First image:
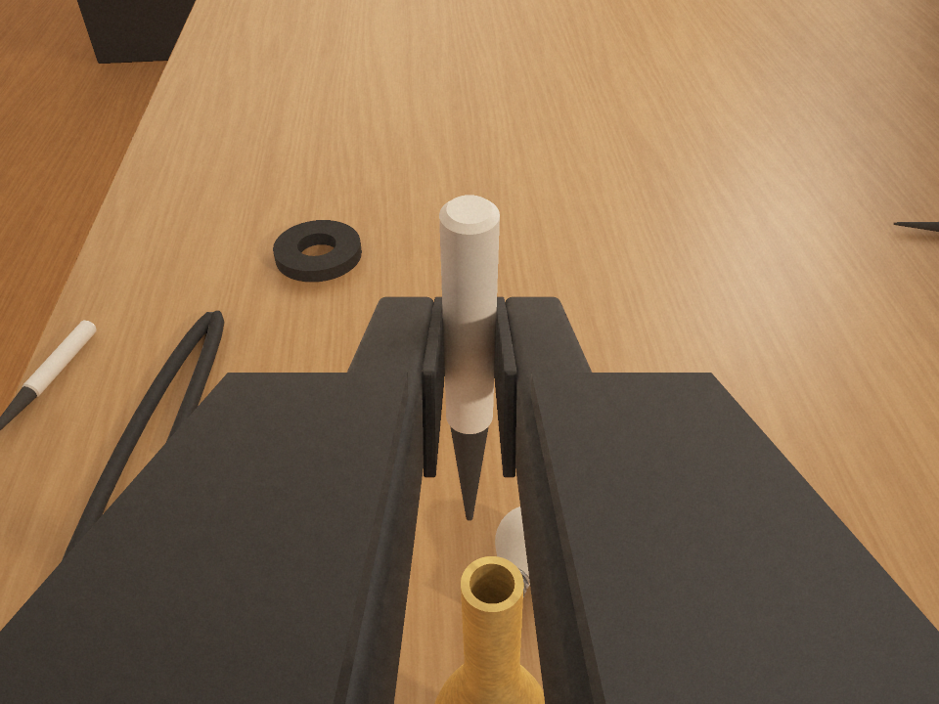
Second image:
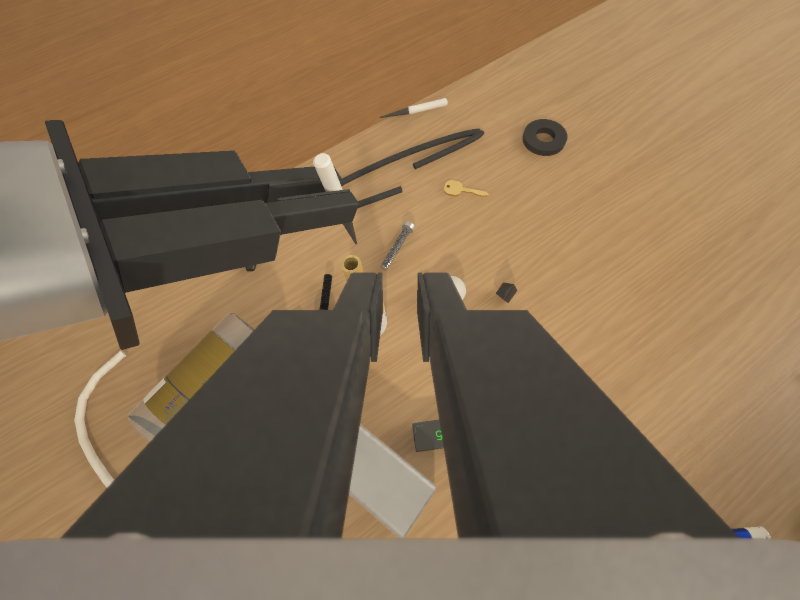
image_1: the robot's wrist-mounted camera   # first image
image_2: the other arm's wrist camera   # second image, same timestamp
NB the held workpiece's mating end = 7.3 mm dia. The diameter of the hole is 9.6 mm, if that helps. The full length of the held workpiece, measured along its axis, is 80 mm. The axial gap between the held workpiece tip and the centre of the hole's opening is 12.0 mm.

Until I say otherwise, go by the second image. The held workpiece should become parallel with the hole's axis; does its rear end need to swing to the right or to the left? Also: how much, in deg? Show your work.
Bottom at [356, 243]
50 mm back along its center line: [337, 197]
If it were straight, that would be at [343, 193]
The difference has a component of 7.5 px to the left
At about 1.91 px/mm, that's 7.5 / 1.91 = 3.9 mm
Its rear end leans asin(3.9 / 50) = 4° that way, so its bottom points to the right
Answer: Right, 4°
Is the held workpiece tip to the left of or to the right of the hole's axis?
Right
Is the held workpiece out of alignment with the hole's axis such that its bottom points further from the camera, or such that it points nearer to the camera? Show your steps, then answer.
Bottom at [356, 243]
50 mm back along its center line: [337, 197]
If it were straight, that would be at [343, 193]
The difference has a component of 3.0 px nearer to the camera
At about 1.53 px/mm, that's 3.0 / 1.53 = 2.0 mm
Its rear end leans asin(2.0 / 50) = 2° that way, so its bottom points further from the camera
Answer: Further
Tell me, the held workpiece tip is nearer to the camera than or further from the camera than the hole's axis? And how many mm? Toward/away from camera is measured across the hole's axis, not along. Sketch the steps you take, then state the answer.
The second image: bottom at [356, 243], hole at [351, 263]
The first image: bottom at [469, 517], hole at [492, 583]
Let g be the gap along the axis, d the offset away from the second image's camera, and s the offset to the right in the second image
s ≈ 6.6 mm
In the second image it looks 11.5 mm out along the axis: 0.5 g + 0.86 d - 0.02 s = 11.5
In the first image it looks -4.7 mm across the axis (right is positive): -0.97 d + 0.24 s = -4.7
Solving: g = 12.1 mm, d = 6.5 mm
Answer: Further, 6.5 mm
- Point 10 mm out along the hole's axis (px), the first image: [492, 556]
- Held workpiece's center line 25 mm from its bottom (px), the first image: [469, 447]
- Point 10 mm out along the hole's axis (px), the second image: [348, 256]
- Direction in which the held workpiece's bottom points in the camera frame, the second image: [0.10, 0.35, 0.93]
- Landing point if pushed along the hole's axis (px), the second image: [358, 252]
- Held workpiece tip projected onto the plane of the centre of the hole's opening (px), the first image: [470, 550]
